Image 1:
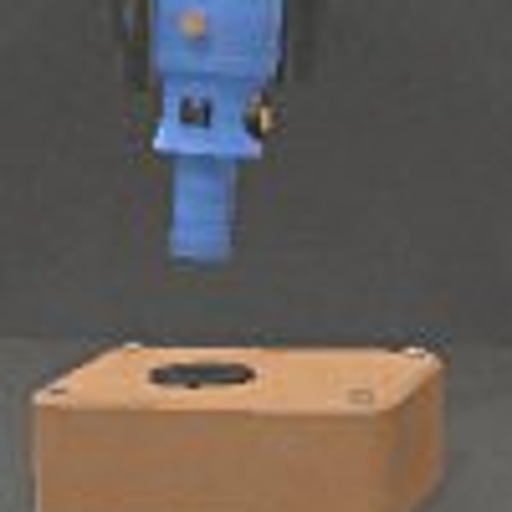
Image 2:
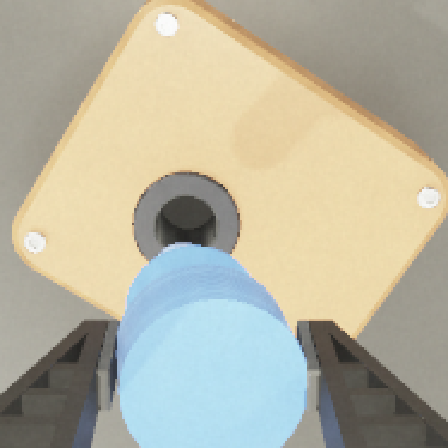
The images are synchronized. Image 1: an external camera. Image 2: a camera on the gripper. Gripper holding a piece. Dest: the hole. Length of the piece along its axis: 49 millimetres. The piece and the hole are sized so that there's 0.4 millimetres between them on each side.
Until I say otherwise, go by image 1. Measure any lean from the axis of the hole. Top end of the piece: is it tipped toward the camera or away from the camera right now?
away
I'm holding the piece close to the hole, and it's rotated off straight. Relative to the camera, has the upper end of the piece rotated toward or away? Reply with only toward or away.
away
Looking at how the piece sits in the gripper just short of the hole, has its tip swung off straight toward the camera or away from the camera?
Its tip has swung 2° toward the camera.
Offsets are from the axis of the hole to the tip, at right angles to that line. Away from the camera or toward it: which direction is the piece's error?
Toward the camera.
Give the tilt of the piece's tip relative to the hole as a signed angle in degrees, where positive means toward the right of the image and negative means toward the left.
-6°
